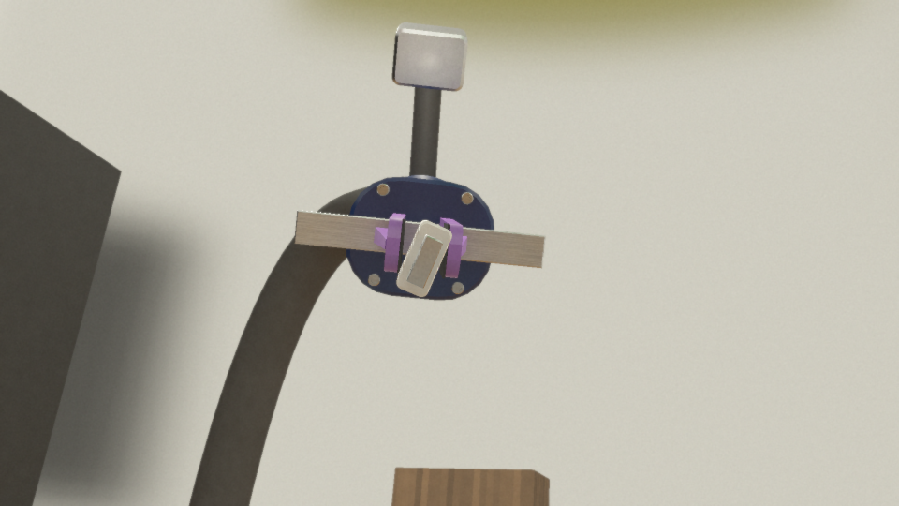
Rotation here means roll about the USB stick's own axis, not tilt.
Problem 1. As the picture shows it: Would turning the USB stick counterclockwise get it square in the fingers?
Yes

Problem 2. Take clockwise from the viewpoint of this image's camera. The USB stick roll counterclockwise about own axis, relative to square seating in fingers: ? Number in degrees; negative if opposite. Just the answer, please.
-18
